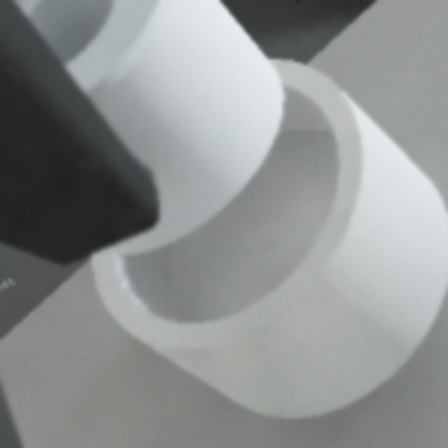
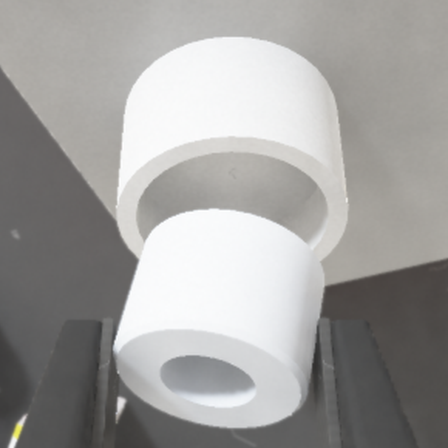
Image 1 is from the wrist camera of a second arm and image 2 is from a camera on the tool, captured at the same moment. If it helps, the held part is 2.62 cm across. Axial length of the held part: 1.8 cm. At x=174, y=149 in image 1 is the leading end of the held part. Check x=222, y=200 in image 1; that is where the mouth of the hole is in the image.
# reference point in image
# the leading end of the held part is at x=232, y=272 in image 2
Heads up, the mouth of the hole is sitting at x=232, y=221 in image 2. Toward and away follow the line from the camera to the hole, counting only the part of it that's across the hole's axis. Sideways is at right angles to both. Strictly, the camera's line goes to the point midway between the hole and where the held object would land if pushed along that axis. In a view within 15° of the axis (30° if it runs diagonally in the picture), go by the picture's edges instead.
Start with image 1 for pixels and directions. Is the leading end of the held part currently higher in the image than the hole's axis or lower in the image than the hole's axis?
higher
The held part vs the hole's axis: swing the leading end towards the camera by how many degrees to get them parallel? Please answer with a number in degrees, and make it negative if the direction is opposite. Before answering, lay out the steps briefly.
Leading end at x=174, y=149
10 mm back along its center line: x=114, y=85
If it were straight, that would be at x=114, y=100
The difference has a component of 10.8 px farther from the camera
At about 6.8 px/mm, that's 10.8 / 6.8 = 1.6 mm
Its tail end leans asin(1.6 / 10) = 9° that way, so its leading end points closer to the camera
=> -9
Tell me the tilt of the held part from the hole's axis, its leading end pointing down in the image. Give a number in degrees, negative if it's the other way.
6
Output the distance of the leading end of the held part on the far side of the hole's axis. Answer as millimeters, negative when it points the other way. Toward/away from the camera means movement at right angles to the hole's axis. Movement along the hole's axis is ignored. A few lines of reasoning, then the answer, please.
Image 1: leading end at x=174, y=149, hole at x=222, y=200
Image 2: leading end at x=232, y=272, hole at x=232, y=221
Let g be the gap along the axis, d the offset away from image 1's camera, and s the offset downward in image 1
s ≈ -0.9 mm
In image 1 it looks 7.0 mm out along the axis: 0.71 g + 0.71 d = 7.0
In image 2 it looks 0.0 mm across the axis (right is positive): -0.84 d + 0.54 s = 0.0
Solving: g = 10.4 mm, d = -0.6 mm
=> -0.6
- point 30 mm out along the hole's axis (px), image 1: x=41, y=52
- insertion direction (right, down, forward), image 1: [0.45, 0.36, 0.81]
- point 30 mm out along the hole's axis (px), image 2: x=234, y=396
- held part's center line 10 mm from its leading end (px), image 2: x=219, y=329
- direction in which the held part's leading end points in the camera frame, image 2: [0.19, -0.82, 0.54]
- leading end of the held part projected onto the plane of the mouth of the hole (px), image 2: x=232, y=216
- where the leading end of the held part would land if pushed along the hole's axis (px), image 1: x=230, y=196
